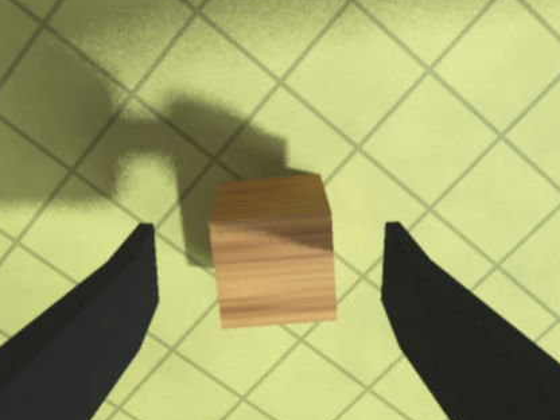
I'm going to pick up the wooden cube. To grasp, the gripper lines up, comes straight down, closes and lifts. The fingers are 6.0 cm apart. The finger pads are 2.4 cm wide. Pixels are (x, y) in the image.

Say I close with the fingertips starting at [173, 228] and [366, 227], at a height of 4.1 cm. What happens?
The fingers miss it, and close on air.
